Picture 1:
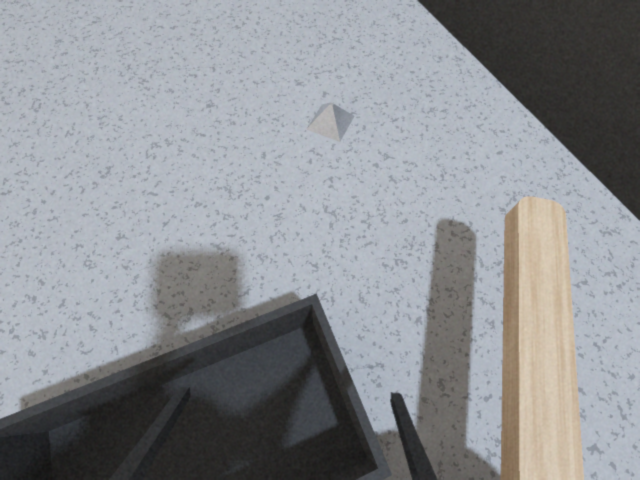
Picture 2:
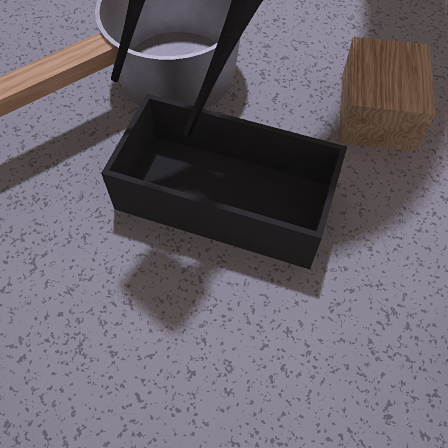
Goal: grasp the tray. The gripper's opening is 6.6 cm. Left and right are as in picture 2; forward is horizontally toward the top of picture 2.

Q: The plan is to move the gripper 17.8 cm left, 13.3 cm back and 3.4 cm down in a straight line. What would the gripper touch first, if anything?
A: Nothing
